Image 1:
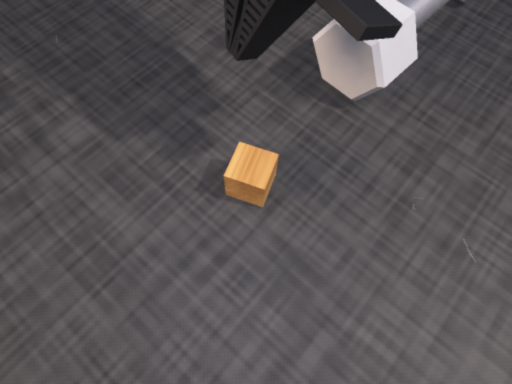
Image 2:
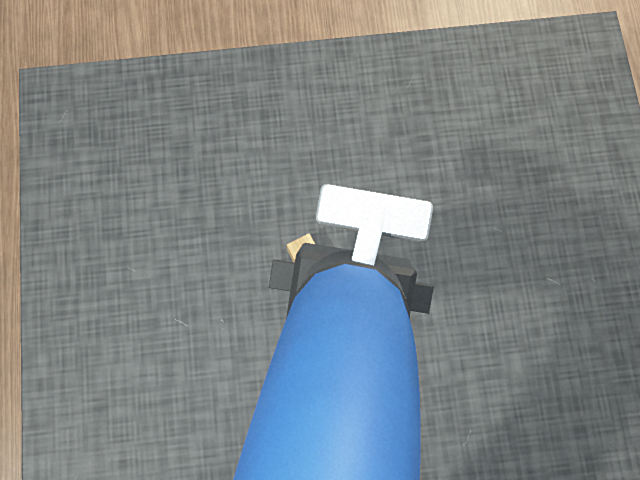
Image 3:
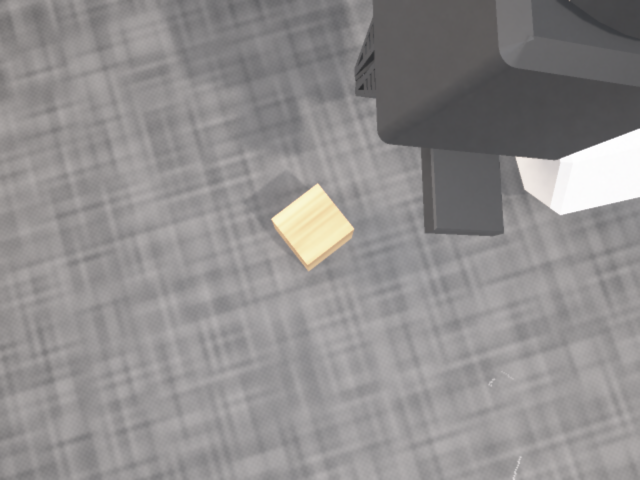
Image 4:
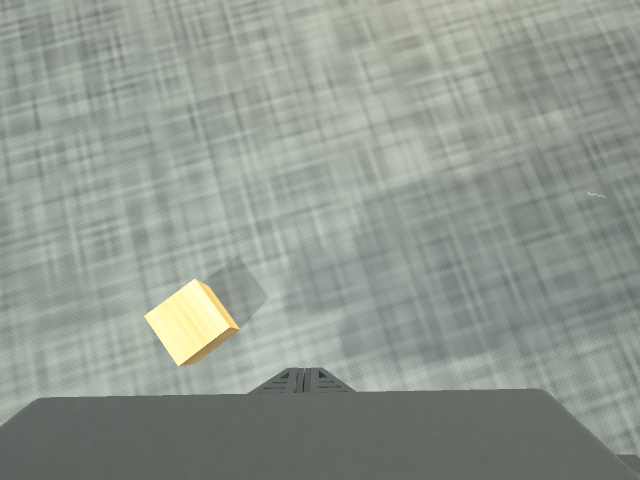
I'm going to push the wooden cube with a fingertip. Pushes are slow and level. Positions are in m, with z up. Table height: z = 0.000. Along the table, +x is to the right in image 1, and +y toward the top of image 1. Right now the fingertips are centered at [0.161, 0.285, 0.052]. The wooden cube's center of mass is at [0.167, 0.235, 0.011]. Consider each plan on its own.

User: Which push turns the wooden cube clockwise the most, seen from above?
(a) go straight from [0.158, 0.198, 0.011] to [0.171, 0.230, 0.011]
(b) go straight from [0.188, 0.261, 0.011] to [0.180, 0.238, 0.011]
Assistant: (b)

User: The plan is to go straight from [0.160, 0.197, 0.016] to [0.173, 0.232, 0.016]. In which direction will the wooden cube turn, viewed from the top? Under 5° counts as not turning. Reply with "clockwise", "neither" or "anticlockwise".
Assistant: anticlockwise

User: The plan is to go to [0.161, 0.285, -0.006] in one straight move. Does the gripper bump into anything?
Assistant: Yes.
